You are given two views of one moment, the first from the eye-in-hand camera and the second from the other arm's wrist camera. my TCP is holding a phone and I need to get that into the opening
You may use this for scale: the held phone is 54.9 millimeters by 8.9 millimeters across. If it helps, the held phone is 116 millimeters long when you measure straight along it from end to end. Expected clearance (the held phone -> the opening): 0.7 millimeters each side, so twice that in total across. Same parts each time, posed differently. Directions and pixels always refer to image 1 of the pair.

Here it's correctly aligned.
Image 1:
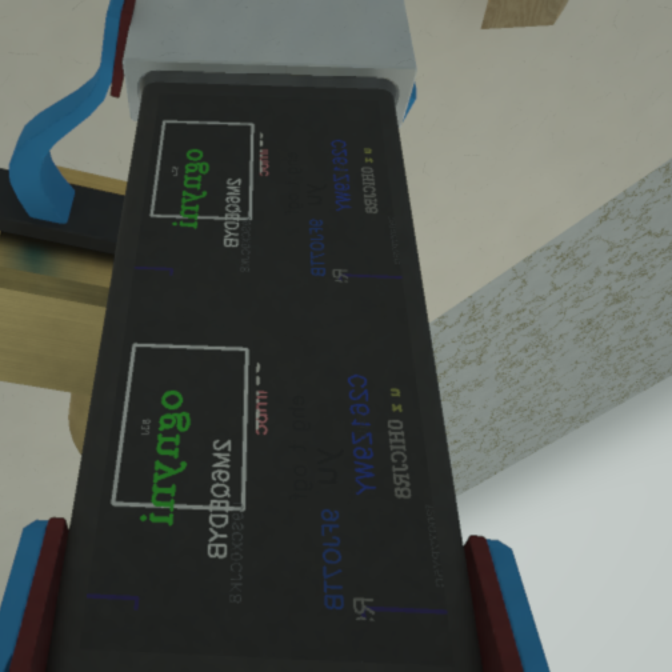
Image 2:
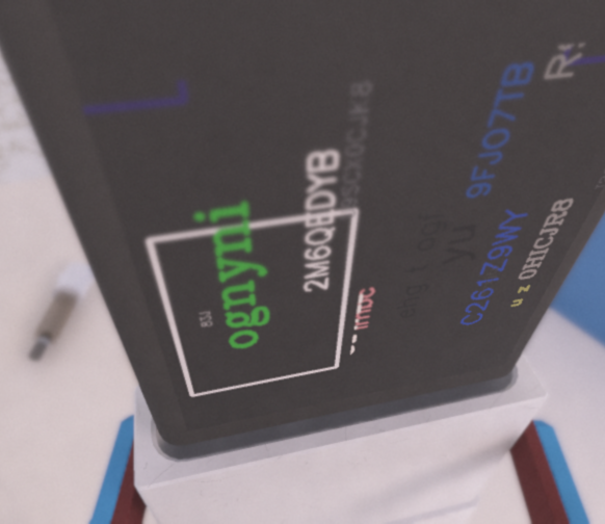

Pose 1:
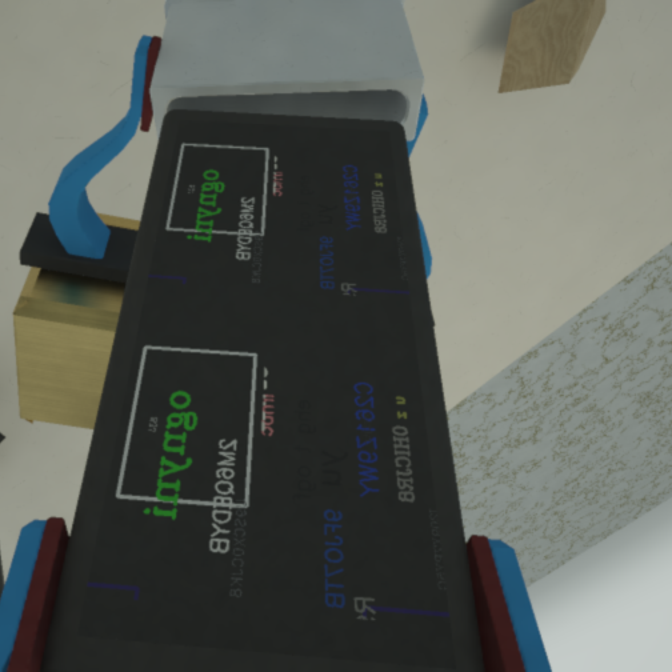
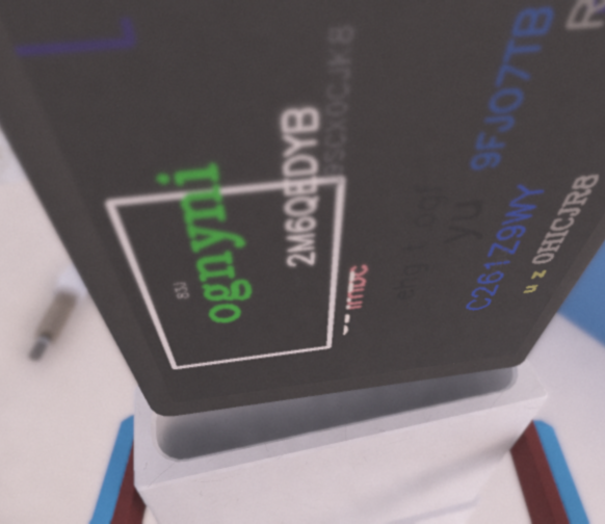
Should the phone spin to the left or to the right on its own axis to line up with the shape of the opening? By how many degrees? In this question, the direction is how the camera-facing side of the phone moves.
5° left
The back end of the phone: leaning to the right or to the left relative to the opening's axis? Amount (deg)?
2° left
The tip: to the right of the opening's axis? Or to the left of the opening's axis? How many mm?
1 mm left
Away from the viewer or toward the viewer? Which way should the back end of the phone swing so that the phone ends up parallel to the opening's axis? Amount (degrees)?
3° toward
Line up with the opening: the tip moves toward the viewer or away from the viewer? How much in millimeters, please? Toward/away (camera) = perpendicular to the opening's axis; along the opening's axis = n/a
0 mm

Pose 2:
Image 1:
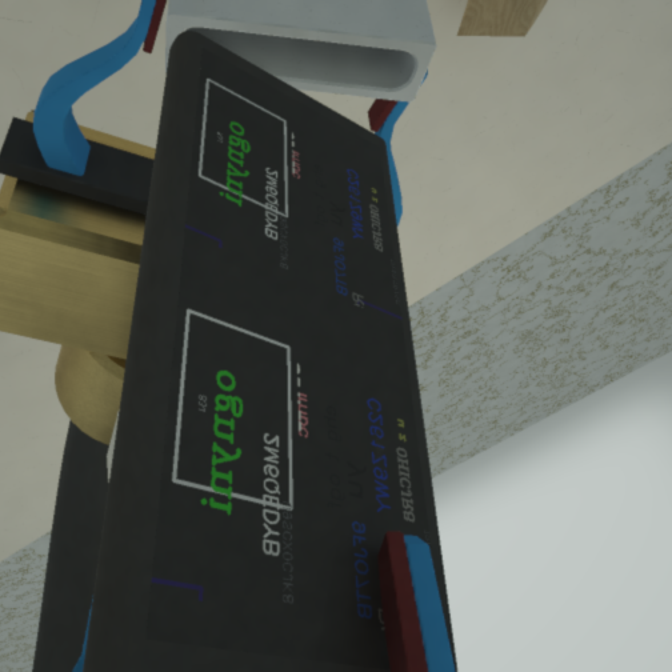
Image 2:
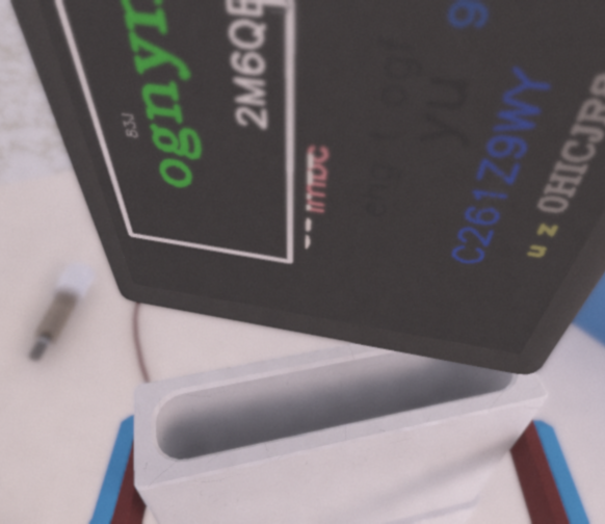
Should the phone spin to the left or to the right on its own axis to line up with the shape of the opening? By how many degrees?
25° left
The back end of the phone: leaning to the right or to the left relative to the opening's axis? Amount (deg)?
0°
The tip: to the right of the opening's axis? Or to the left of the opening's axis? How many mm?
3 mm left
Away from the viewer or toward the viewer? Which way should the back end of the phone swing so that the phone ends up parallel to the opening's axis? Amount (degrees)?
0°
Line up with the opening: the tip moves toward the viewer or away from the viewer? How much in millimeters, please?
3 mm away
